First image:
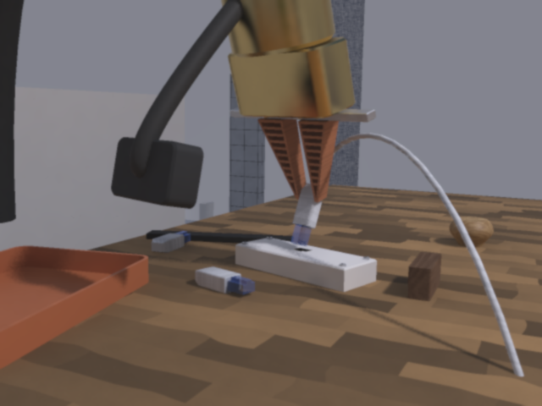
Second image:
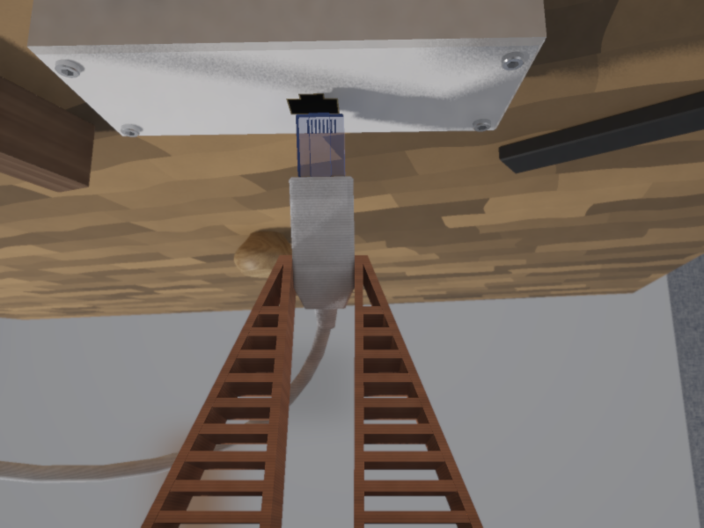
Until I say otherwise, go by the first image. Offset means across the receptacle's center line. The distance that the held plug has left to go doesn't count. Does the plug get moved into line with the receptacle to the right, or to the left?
right

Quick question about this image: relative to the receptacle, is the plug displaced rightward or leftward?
It's displaced leftward.

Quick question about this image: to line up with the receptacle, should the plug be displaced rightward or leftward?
It should be displaced rightward.

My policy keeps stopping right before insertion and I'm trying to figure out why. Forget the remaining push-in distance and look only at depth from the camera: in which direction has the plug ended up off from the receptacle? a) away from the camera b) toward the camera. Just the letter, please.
b

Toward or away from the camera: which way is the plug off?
Toward the camera

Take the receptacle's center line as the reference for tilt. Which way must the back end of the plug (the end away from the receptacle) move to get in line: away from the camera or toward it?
Toward it

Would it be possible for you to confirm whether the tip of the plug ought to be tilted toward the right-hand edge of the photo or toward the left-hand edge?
It ought to be tilted toward the right-hand edge.
